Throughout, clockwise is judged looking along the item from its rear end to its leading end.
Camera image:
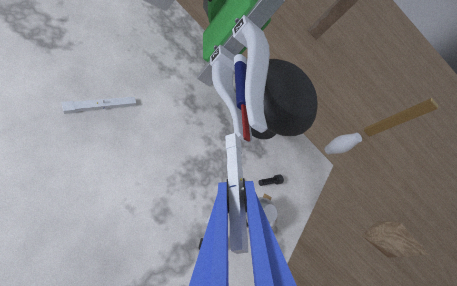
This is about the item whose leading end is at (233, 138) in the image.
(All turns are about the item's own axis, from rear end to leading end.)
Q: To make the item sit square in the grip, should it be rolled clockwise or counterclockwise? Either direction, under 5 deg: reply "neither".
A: Clockwise
